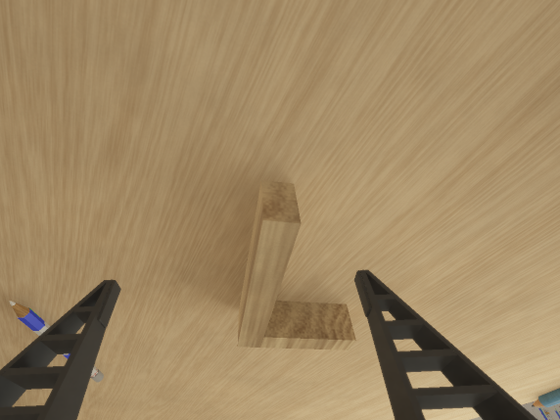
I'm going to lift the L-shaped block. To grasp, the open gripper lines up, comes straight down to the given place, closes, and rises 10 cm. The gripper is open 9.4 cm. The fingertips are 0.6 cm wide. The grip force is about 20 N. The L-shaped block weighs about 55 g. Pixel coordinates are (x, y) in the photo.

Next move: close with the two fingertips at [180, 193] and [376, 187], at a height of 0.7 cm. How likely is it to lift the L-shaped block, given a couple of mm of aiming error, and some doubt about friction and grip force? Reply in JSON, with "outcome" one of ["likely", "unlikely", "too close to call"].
{"outcome": "too close to call"}
